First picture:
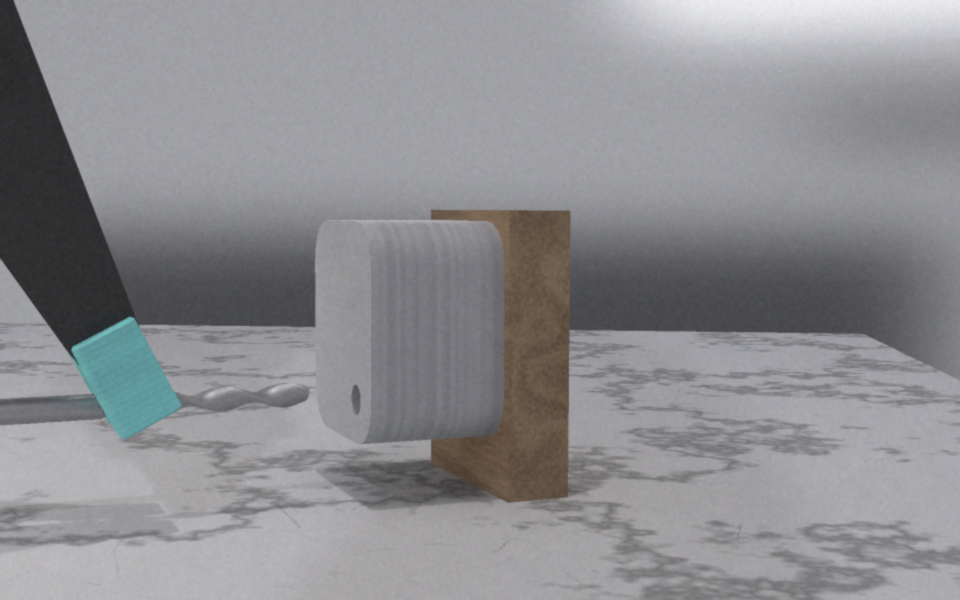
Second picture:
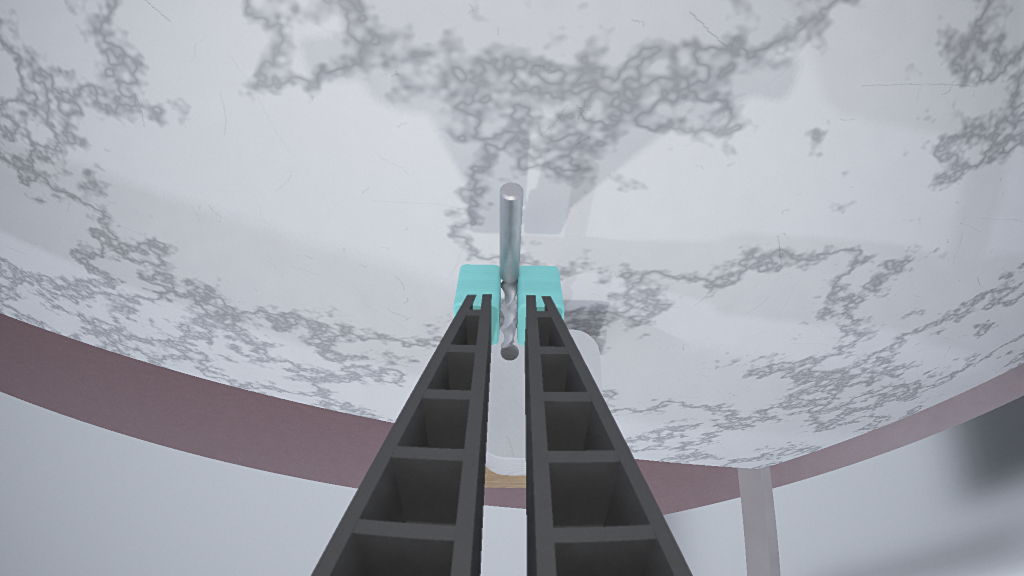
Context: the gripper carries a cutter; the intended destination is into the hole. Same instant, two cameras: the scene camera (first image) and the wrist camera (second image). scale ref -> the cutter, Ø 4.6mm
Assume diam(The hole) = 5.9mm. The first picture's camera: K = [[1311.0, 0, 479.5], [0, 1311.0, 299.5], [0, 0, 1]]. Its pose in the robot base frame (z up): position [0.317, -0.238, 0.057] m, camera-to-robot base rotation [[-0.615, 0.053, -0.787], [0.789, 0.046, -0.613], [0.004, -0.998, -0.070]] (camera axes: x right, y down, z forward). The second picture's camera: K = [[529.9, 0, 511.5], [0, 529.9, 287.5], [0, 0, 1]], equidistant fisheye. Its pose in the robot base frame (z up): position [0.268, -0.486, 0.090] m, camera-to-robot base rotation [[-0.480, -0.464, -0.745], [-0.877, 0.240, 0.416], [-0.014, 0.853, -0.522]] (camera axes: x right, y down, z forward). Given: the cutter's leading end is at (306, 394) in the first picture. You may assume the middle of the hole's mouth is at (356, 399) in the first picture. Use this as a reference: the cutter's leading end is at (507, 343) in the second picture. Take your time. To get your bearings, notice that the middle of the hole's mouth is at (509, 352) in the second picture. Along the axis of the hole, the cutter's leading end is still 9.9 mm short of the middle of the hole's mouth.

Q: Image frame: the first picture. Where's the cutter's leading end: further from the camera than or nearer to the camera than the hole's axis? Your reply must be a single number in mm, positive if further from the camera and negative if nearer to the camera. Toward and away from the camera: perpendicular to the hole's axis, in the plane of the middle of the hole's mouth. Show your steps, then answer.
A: The first picture: leading end at (306, 394), hole at (356, 399)
The second picture: leading end at (507, 343), hole at (509, 352)
Let g be the gap along the axis, d the offset away from the first picture's camera, and s the offset downward in the first picture
s ≈ -1.6 mm
In the first picture it looks 9.2 mm out along the axis: 0.96 g + 0.29 d = 9.2
In the second picture it looks -0.8 mm across the axis (right is positive): 0.99 d - 0.16 s = -0.8
Solving: g = 9.9 mm, d = -1.1 mm
So: -1.1
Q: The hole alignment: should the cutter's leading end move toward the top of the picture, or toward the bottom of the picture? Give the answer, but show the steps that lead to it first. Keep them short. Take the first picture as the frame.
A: Leading end at (306, 394), hole at (356, 399)
Gap along the axis ≈ 9.9 mm
Pushed straight in, it lands at (357, 391)
Its miss has a component of 8.3 px toward the top of the picture
Scale that way ≈ 5.23 px/mm
Offset = 8.3 / 5.23 = 1.6 mm
So: down
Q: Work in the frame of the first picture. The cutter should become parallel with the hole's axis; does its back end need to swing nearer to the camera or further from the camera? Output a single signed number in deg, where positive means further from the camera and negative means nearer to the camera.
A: 0
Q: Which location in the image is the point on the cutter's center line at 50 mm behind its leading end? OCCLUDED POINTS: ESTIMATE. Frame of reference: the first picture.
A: (26, 410)
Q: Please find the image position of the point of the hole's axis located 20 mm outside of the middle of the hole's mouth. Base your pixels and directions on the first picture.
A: (253, 405)
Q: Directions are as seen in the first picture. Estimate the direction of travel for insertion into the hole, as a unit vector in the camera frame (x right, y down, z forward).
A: [0.92, -0.02, 0.38]
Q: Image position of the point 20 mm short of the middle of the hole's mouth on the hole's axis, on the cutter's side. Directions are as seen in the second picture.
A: (510, 322)
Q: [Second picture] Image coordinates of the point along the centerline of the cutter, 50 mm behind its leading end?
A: (510, 243)
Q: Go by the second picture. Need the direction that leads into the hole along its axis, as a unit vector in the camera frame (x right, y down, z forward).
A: [-0.01, 0.52, 0.85]
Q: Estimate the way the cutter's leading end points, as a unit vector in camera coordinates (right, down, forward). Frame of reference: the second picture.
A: [-0.02, 0.53, 0.85]
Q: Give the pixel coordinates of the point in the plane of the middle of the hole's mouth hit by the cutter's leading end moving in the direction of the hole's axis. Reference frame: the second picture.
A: (507, 357)
